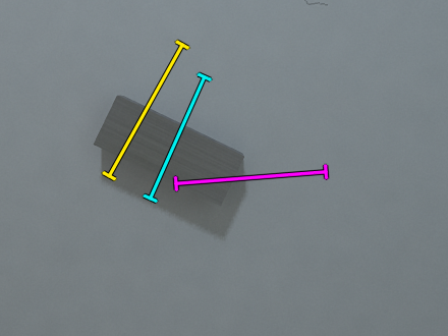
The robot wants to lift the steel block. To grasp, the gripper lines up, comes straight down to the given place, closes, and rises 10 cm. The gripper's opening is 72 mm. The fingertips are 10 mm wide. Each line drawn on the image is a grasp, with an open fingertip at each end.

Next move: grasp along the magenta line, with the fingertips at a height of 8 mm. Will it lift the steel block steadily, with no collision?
No.
